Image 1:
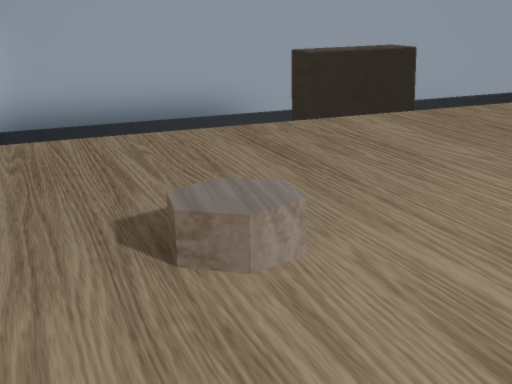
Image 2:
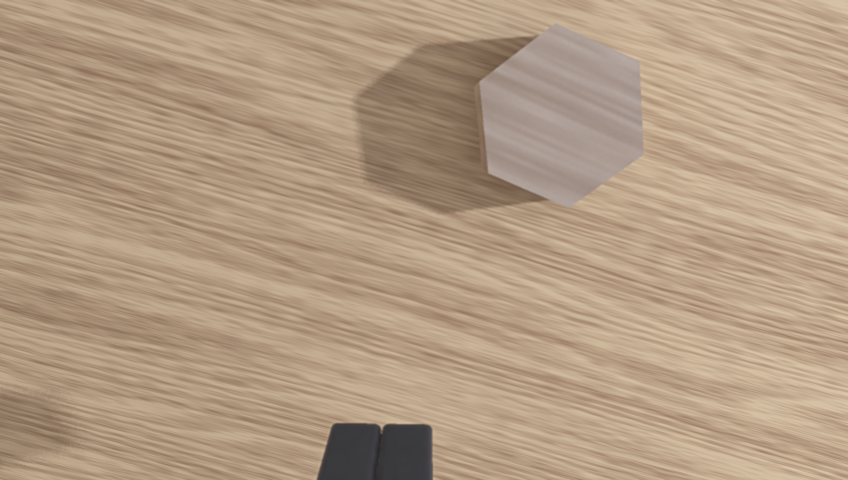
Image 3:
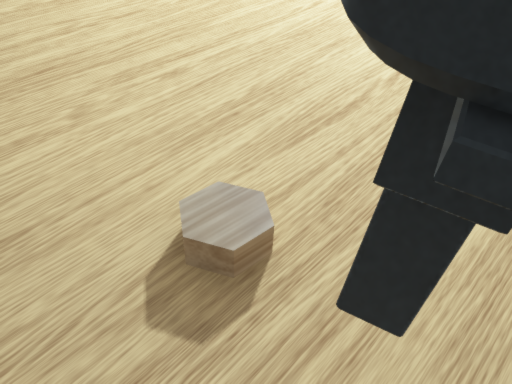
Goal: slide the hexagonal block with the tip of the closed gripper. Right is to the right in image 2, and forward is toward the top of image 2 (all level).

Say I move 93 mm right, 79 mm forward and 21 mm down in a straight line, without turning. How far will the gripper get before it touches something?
All the way
